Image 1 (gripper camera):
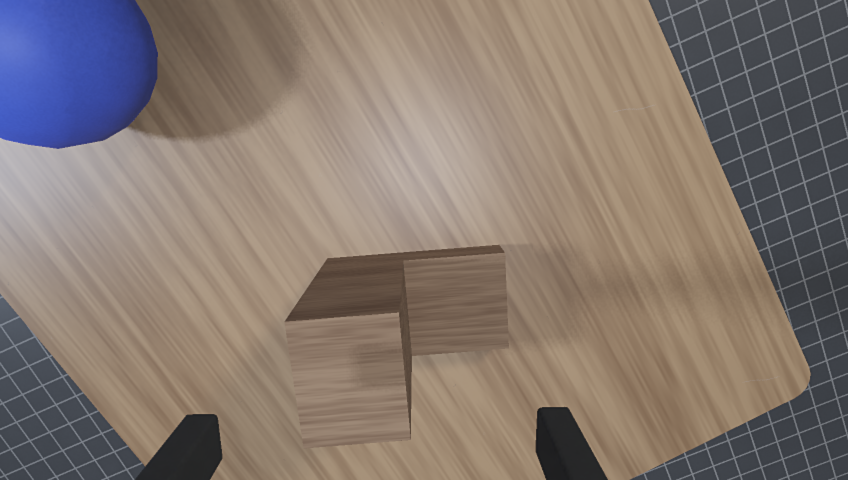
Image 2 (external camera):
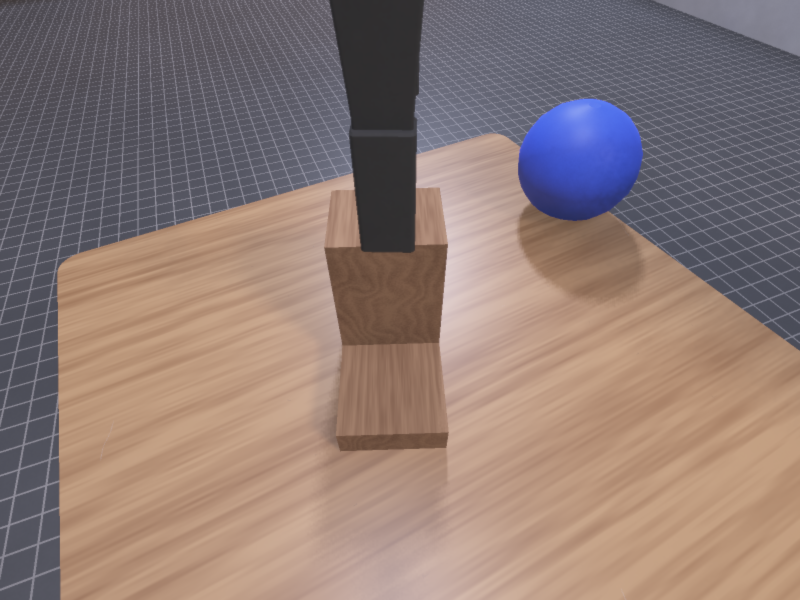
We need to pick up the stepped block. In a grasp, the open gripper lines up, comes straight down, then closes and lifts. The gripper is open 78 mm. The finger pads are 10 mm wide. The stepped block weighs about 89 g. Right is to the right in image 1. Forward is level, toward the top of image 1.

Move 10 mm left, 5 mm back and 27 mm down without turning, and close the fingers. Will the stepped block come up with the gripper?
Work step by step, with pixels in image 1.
Open fingertips: [224, 396] and [480, 391]
Their height above the table: 82 mm
Way in: clear.
Between the pads: nothing. They close 7 mm short of it.
Answer: No.

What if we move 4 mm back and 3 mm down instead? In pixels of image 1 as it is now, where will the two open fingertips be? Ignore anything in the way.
[226, 443] and [532, 437]
